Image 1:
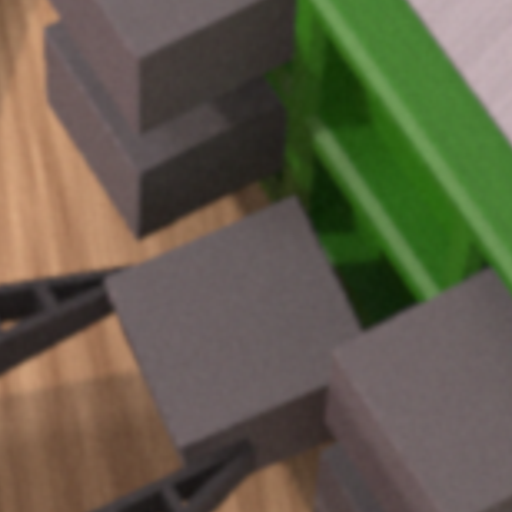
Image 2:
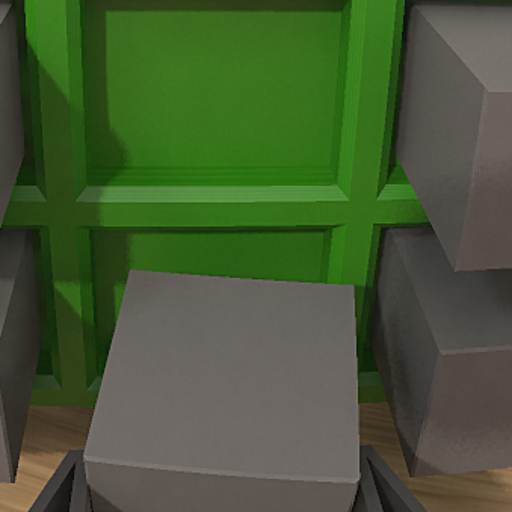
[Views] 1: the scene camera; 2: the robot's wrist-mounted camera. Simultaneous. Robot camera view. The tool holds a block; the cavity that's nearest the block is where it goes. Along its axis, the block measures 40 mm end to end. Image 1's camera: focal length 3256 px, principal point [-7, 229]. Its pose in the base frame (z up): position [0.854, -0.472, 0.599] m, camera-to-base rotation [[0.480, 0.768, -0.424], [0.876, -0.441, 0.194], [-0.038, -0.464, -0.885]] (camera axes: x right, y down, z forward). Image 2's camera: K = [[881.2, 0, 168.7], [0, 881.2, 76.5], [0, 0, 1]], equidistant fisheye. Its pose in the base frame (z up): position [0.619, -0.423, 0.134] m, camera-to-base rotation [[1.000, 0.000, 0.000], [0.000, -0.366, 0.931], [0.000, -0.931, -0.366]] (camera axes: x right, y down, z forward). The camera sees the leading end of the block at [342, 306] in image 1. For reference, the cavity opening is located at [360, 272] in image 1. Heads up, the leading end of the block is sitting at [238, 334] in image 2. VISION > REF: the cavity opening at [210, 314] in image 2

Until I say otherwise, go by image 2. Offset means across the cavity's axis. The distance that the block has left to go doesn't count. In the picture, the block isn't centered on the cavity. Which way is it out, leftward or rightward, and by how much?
Rightward, 4.8 mm

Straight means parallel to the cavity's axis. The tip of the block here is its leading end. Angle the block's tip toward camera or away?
away

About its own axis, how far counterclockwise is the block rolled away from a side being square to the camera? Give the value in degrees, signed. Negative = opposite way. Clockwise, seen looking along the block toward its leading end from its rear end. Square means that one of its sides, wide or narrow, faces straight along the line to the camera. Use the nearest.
2
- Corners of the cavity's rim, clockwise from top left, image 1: [306, 143], [428, 320], [414, 398], [298, 227]
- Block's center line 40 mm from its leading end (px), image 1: [152, 388]
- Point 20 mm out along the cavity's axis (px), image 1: [272, 318]
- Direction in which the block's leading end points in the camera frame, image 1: [0.92, -0.40, 0.01]
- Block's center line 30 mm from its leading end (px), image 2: [223, 471]
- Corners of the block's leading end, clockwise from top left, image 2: [133, 270], [350, 285], [332, 390], [138, 376]
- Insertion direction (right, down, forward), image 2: [0.00, -0.37, 0.93]
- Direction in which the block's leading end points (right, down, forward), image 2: [0.13, -0.49, 0.86]
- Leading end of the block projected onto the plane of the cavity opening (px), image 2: [235, 311]
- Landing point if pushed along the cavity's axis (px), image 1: [374, 289]

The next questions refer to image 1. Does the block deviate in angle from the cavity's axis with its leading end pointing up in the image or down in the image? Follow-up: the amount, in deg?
Down, 4°

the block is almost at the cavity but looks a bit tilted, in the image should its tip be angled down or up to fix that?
its tip should be angled up.
